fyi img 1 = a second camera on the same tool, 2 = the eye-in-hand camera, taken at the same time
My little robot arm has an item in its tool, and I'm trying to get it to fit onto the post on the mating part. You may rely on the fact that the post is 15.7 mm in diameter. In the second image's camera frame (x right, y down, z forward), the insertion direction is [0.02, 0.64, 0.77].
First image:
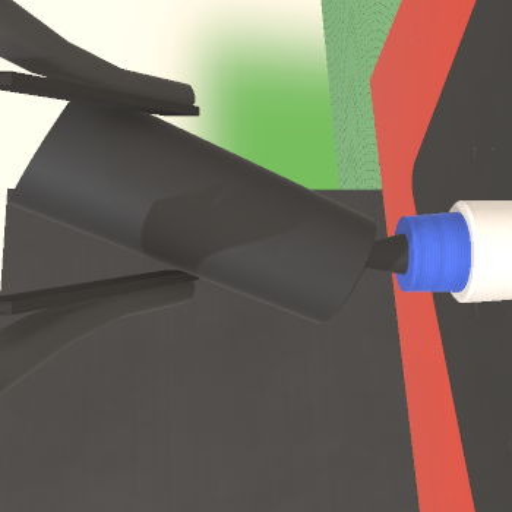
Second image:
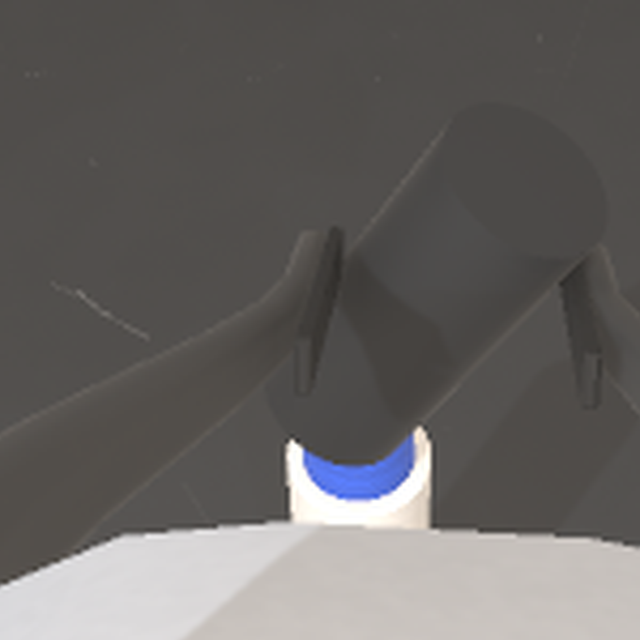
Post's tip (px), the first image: (364, 255)
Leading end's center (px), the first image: (346, 270)
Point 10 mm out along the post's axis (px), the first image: (306, 257)
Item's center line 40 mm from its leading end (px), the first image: (97, 163)
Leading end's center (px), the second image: (336, 396)
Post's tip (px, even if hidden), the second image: (357, 376)
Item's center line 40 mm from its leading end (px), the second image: (495, 214)
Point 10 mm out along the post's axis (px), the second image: (356, 328)
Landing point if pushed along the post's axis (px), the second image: (337, 417)
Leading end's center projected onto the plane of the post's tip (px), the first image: (373, 269)

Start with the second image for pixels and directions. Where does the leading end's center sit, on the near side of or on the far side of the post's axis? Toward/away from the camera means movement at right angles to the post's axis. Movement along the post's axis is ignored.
Near side

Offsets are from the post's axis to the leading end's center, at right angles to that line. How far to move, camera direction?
6 mm away from the camera.

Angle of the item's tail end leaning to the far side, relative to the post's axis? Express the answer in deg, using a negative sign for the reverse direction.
-5

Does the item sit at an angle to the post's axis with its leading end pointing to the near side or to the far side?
Far side

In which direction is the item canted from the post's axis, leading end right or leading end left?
Left

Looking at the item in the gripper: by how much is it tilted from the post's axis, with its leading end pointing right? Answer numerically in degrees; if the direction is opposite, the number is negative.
-26
